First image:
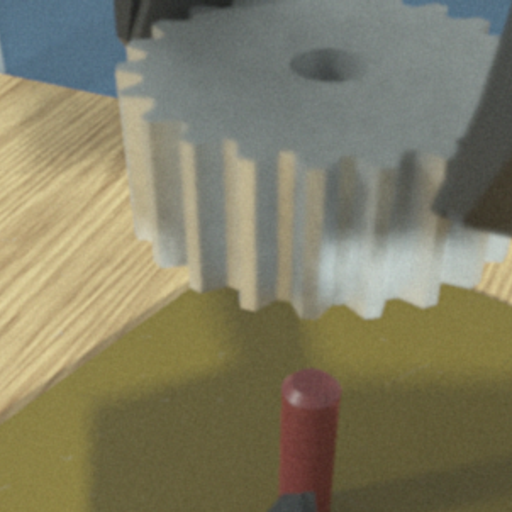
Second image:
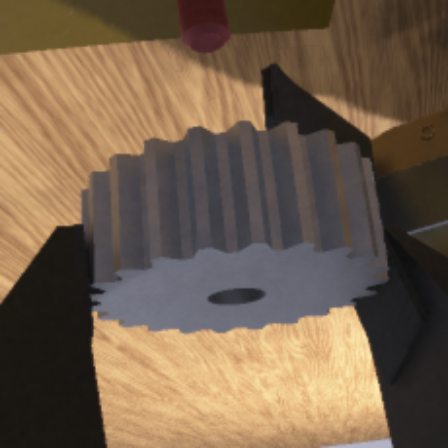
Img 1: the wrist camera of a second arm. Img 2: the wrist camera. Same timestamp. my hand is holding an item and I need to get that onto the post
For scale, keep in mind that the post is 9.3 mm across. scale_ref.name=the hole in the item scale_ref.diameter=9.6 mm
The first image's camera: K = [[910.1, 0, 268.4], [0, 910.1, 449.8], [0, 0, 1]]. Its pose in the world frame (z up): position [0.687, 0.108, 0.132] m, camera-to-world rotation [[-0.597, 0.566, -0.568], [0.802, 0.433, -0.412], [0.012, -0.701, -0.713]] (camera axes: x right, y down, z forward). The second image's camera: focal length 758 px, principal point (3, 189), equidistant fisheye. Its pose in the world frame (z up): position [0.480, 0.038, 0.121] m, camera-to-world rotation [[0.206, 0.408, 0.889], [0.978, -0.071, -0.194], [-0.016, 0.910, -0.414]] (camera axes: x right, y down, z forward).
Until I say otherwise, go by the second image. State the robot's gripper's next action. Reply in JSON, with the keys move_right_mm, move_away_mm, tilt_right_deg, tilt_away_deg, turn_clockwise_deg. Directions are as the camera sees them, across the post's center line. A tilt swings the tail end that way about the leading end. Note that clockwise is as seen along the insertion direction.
{"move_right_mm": 0.0, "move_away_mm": 0.1, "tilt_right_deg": 0, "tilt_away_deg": 0, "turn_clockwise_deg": 0}
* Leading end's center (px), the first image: (323, 203)
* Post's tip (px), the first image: (311, 381)
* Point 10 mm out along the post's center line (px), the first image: (315, 330)
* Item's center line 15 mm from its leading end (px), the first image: (329, 90)
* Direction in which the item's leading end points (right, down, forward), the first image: [-0.01, 0.70, 0.71]
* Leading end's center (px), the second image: (227, 193)
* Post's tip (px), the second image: (207, 43)
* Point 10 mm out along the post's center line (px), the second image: (213, 88)
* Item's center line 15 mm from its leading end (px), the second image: (235, 278)
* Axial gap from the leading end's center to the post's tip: 30.7 mm
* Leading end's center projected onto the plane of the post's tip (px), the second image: (207, 43)
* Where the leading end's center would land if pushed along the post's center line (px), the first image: (312, 381)
